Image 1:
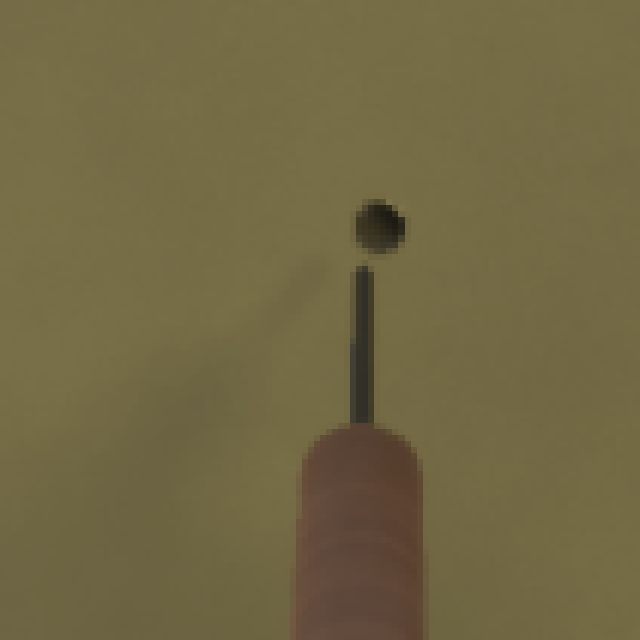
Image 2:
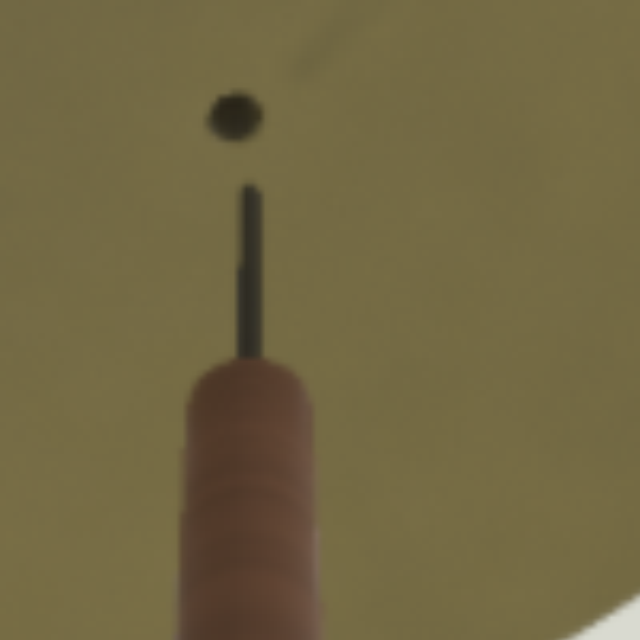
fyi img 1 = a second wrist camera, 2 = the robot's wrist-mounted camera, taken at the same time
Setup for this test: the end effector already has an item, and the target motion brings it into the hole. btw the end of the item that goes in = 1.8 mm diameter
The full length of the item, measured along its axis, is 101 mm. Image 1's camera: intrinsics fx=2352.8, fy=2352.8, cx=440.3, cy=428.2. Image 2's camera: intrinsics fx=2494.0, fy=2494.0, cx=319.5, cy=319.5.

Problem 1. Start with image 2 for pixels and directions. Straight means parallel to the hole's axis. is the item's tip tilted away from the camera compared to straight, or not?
yes

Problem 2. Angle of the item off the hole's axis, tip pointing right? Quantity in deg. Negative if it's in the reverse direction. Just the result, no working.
9
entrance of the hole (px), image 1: (379, 229)
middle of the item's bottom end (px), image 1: (364, 264)
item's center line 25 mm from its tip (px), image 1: (362, 388)
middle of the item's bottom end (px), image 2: (250, 182)
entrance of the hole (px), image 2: (235, 119)
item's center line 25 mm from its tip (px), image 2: (249, 316)
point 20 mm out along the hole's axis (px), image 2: (281, 234)
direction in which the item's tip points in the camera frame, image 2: [-0.02, -0.45, 0.89]
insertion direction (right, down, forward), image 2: [-0.21, -0.53, 0.82]
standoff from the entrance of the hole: 11.2 mm
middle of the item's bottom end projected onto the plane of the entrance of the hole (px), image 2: (225, 120)
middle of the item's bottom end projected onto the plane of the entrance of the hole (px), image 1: (388, 230)
